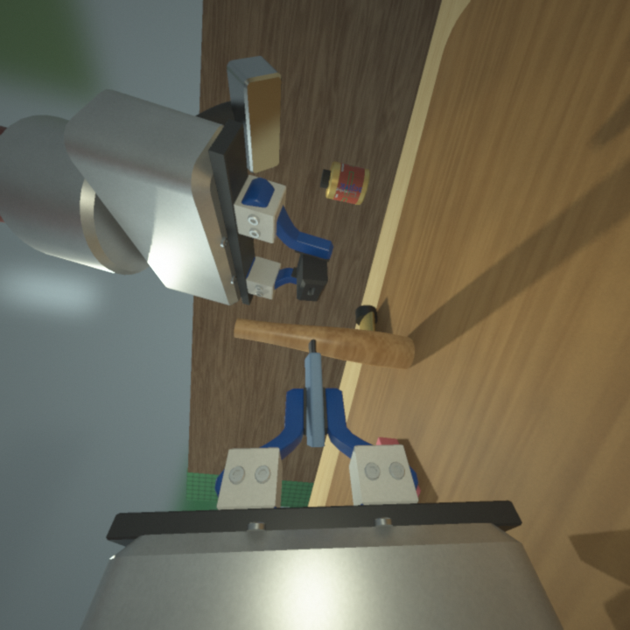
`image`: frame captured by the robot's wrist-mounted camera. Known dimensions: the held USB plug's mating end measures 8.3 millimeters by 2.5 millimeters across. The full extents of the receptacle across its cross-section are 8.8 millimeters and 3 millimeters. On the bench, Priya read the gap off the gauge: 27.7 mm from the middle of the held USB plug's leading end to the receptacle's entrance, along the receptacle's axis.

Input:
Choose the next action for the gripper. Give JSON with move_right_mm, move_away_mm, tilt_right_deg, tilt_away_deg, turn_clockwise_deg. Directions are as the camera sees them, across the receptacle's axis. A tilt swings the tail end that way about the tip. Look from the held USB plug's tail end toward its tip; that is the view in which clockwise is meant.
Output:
{"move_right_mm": 0.0, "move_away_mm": 1.7, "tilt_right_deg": -1, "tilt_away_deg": 0, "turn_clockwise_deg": 0}

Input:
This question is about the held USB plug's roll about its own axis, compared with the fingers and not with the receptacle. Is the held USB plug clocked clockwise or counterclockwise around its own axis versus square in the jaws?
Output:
clockwise

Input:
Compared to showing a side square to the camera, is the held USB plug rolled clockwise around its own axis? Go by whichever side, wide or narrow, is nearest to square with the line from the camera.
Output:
yes
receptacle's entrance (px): (311, 291)
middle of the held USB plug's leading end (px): (312, 341)
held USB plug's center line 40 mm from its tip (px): (315, 434)
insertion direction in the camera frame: [-0.02, -0.92, 0.38]
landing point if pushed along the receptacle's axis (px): (311, 289)
